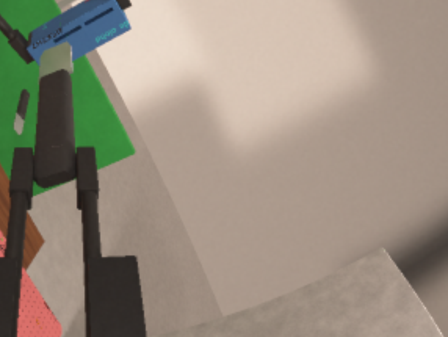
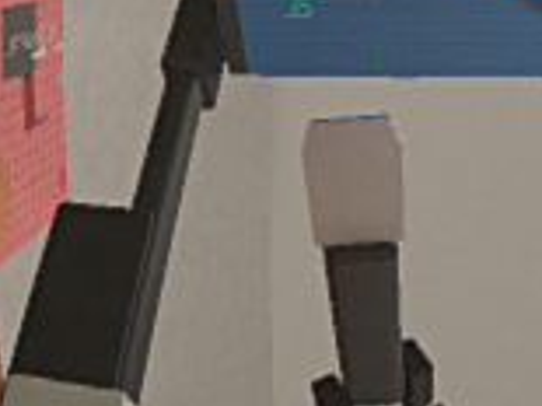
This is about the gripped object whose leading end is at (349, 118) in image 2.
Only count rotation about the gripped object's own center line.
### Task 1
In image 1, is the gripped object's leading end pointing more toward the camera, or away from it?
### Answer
away
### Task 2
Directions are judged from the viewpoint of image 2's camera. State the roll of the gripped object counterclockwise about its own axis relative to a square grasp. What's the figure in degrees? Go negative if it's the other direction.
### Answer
-23.3
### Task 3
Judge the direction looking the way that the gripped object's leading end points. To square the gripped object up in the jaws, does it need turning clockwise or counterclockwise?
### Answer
clockwise
